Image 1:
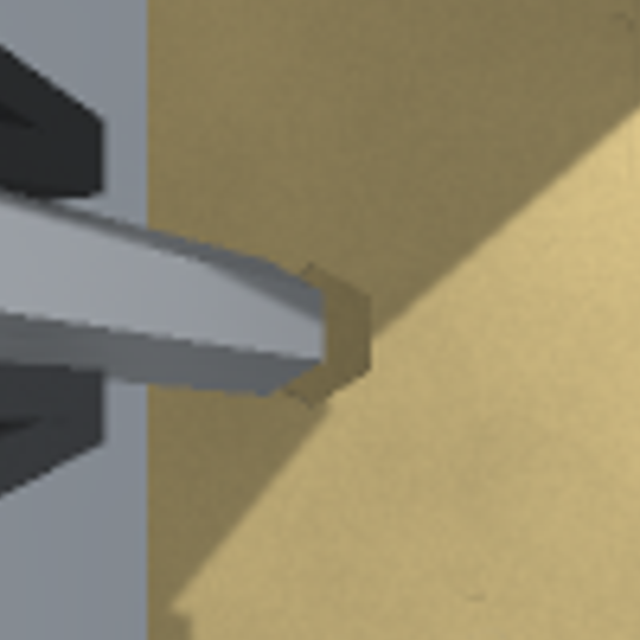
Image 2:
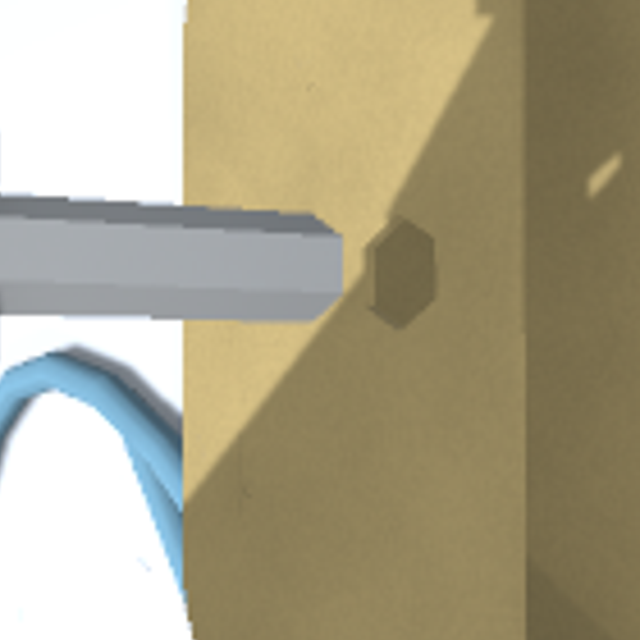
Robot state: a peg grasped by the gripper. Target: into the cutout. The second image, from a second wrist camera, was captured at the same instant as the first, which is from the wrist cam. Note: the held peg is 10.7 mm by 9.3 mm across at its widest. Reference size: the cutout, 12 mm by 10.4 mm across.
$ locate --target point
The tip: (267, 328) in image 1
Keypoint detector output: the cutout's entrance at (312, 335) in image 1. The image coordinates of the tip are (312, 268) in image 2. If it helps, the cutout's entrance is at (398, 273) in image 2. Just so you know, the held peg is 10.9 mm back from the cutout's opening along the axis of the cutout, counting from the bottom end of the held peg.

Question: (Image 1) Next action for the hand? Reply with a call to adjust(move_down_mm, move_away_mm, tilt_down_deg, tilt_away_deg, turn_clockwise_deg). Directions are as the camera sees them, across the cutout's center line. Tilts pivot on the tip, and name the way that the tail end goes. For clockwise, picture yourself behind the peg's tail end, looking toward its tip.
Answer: adjust(-0.1, 0.1, 0, 0, 0)

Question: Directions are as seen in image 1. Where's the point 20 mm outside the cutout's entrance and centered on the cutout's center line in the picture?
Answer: (223, 318)

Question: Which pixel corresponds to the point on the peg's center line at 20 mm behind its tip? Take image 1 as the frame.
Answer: (167, 309)

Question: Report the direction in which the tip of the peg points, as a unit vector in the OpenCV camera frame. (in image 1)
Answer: [0.44, 0.01, 0.90]

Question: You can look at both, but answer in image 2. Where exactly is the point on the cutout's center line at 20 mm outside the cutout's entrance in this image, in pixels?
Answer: (236, 265)

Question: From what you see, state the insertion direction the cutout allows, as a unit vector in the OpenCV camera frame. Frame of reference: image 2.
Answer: [0.90, 0.01, 0.44]

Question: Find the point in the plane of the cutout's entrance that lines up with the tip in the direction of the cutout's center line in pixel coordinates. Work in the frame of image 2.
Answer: (397, 272)

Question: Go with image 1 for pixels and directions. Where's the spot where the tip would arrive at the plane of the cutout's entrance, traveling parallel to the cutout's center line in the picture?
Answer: (313, 336)
